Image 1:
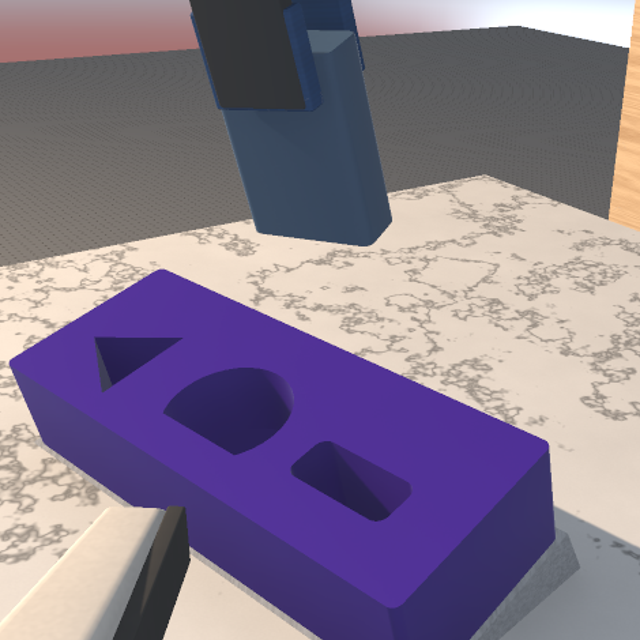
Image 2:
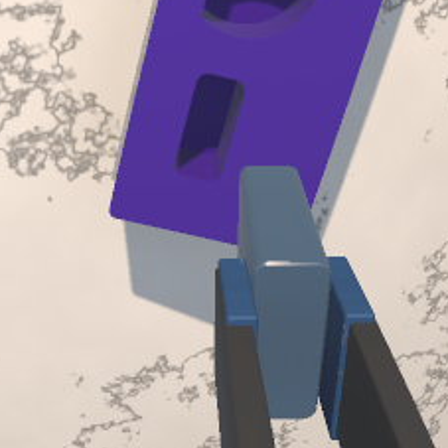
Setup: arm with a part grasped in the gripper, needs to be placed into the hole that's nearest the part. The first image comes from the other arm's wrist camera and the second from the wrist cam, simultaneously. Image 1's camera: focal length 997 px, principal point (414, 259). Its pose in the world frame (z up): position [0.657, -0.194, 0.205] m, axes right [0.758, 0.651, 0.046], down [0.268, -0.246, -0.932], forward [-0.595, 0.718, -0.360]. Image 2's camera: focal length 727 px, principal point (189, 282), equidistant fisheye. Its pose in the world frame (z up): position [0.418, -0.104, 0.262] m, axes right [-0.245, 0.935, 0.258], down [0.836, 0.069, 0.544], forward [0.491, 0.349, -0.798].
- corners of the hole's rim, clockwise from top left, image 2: (199, 71), (248, 83), (218, 183), (172, 173)
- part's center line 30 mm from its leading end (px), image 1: (297, 118)
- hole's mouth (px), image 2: (209, 128)
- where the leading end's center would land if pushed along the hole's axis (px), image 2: (243, 129)
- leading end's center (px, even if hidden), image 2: (266, 232)
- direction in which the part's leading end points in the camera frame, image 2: [0.02, -0.48, 0.88]
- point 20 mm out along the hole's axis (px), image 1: (338, 426)
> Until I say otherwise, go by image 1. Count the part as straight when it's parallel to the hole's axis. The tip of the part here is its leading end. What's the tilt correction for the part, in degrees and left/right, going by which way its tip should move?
2° left
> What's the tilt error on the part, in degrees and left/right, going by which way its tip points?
2° right
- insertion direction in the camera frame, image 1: [0.13, 0.84, 0.54]
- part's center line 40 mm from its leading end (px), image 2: (282, 320)
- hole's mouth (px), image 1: (350, 479)
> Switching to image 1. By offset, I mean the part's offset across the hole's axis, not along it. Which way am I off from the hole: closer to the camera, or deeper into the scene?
Deeper into the scene.
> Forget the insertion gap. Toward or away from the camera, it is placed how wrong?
Too far away from the camera
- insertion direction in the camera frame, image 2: [-0.01, -0.51, 0.86]
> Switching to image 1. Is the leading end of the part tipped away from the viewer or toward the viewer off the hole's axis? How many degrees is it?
0 degrees
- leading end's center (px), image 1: (323, 226)
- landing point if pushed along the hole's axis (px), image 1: (369, 452)
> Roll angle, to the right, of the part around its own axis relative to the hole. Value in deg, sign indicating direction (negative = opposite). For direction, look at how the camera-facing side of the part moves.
14
